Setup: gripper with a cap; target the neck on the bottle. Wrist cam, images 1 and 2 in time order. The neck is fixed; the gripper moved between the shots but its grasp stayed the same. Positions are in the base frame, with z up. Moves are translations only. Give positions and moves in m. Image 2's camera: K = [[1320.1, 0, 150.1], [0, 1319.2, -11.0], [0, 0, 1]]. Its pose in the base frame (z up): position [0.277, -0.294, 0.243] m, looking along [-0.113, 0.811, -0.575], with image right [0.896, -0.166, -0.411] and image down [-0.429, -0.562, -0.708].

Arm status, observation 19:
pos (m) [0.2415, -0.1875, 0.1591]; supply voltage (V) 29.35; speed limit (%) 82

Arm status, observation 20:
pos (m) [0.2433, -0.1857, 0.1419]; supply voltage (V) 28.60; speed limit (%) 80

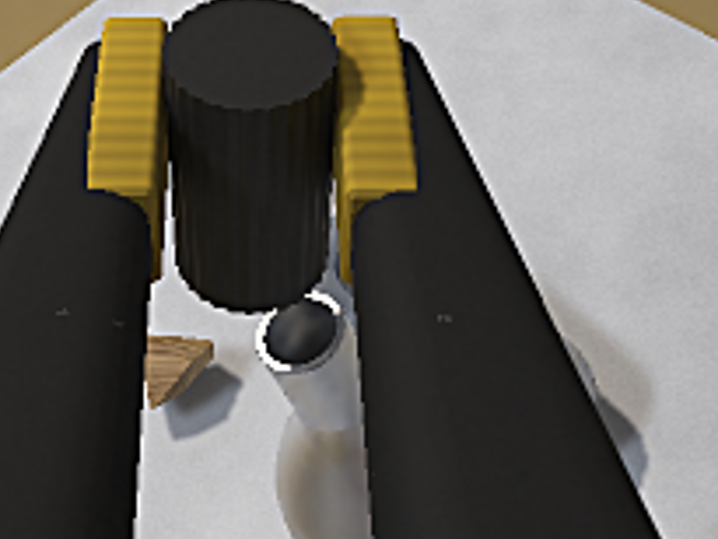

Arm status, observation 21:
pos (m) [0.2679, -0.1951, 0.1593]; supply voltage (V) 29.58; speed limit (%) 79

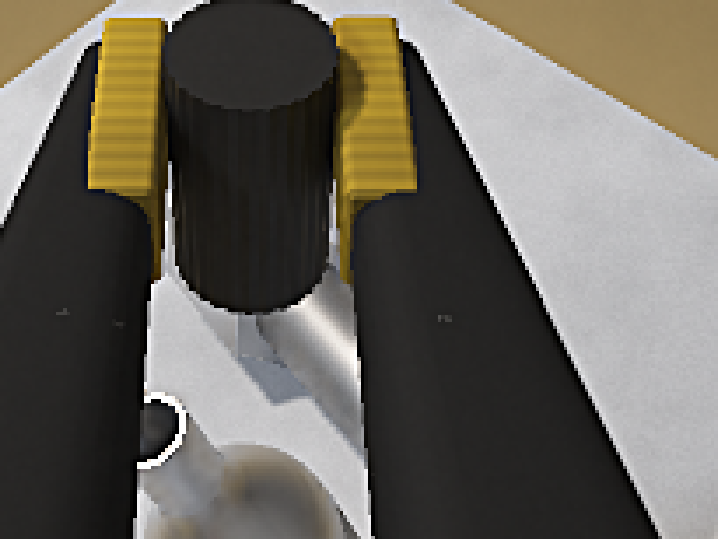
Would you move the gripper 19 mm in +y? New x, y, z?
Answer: [0.2679, -0.1761, 0.1593]
